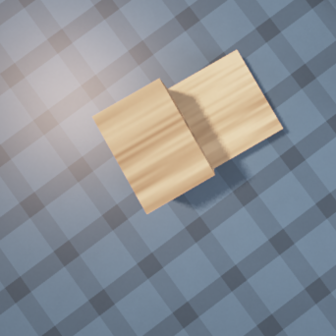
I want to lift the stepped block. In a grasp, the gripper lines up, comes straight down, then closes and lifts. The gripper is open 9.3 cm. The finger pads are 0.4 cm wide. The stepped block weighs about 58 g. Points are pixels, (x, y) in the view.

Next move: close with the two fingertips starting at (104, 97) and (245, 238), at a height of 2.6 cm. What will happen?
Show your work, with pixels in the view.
Way in: clear.
The fingers overlap it by 2.2 cm from their tips.
Width at the pads: 4.6 cm
Once gripped, the pads press on it about 5° from head-on.
Weight: about 58 g
Center of mass: (179, 134), 1.3 cm horizontally from the middle of where it's gripped
The pads can hold that.
Answer: It's held firmly, and lifts cleanly.
